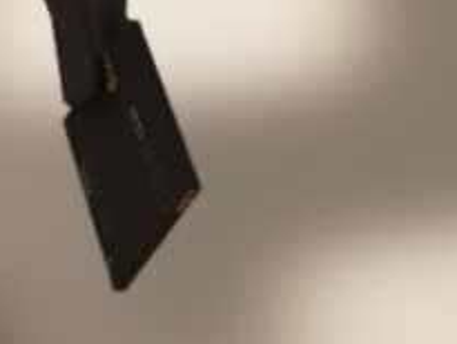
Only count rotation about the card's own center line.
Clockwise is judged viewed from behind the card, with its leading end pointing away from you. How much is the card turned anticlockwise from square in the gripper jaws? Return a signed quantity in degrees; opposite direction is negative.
-15.3

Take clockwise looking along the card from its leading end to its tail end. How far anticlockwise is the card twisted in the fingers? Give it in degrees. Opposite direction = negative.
+15.3
